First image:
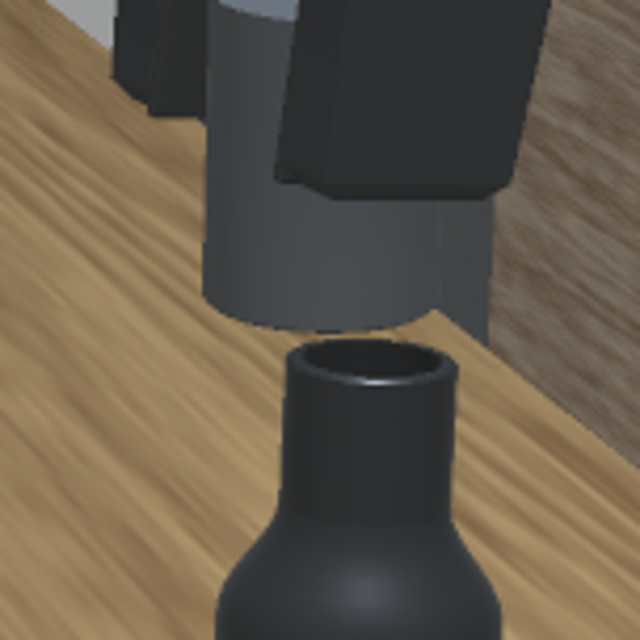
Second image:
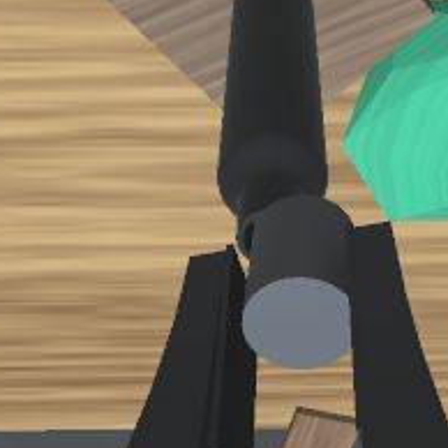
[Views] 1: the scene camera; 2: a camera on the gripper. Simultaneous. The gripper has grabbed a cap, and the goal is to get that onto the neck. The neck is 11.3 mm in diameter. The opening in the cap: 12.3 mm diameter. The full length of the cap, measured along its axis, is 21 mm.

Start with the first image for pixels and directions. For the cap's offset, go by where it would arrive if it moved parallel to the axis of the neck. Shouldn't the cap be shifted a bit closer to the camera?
Yes
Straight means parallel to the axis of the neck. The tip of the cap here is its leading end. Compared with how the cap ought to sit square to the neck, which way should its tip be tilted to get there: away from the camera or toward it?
Toward it
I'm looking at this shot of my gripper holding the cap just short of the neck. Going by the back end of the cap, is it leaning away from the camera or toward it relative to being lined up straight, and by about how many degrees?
Toward the camera, 3°
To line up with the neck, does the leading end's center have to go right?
yes
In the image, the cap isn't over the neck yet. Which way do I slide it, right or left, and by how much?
Right, 3.5 mm
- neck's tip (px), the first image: [371, 358]
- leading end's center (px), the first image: [320, 298]
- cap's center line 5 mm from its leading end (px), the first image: [322, 226]
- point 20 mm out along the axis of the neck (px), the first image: [386, 59]
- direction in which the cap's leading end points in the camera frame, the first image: [-0.02, 0.97, 0.22]
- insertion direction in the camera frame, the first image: [-0.04, 0.99, 0.16]
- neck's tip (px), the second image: [272, 239]
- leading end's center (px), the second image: [304, 238]
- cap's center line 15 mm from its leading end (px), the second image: [301, 298]
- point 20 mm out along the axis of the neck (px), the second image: [272, 323]
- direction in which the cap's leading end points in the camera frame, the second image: [0.03, -0.60, 0.80]
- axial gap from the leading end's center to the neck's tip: 2.9 mm
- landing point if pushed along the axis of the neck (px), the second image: [304, 227]
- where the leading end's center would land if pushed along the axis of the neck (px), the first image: [318, 341]
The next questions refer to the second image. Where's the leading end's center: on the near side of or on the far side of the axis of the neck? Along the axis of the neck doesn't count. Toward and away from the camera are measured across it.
near side
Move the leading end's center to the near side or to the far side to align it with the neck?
far side
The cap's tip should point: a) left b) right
a
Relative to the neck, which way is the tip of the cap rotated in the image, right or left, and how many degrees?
Right, 3 degrees
